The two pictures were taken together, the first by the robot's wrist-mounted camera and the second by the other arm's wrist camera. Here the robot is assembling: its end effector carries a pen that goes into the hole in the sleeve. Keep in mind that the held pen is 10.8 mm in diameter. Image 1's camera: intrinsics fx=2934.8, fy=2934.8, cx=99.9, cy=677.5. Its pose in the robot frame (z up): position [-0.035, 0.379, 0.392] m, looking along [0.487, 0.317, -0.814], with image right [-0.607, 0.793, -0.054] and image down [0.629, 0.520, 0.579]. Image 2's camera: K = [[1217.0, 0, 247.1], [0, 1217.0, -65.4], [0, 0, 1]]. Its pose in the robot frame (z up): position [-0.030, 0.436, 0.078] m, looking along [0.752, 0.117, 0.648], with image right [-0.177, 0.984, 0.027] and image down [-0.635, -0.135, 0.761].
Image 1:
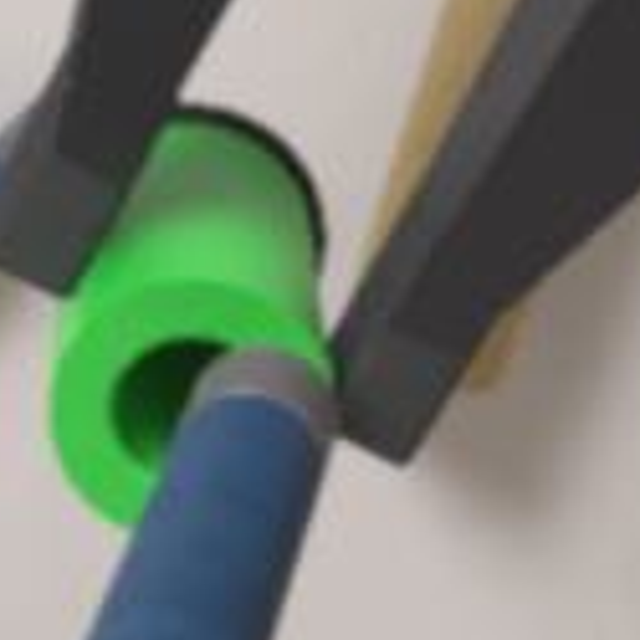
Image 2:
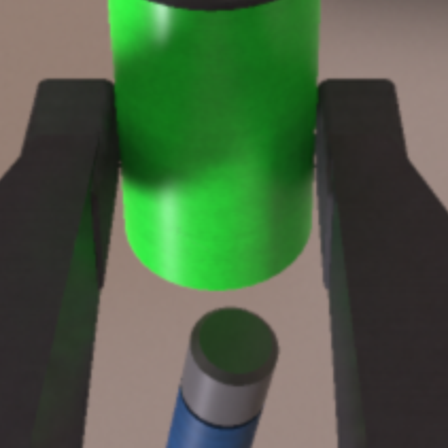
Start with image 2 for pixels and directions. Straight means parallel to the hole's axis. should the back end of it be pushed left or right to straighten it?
right
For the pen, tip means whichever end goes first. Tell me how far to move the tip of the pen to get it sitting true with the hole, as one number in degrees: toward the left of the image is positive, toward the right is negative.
9°
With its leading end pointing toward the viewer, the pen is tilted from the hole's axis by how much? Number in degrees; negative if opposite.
5
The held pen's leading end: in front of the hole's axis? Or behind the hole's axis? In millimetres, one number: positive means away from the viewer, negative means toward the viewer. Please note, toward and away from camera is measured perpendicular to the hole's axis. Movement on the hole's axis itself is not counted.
-7.5
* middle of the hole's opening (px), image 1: (191, 415)
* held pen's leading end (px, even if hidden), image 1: (267, 410)
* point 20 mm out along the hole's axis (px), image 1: (195, 524)
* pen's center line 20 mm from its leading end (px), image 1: (225, 523)
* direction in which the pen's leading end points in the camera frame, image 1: [0.19, -0.45, 0.87]
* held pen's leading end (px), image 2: (235, 340)
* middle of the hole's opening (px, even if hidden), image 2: (218, 217)
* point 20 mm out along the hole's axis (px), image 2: (220, 330)
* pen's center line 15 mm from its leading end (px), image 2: (217, 410)
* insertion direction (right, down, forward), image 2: [0.00, -0.84, -0.54]
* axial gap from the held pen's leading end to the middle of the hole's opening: 12.7 mm
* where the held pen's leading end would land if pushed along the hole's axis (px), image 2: (235, 266)
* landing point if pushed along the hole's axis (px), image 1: (261, 346)
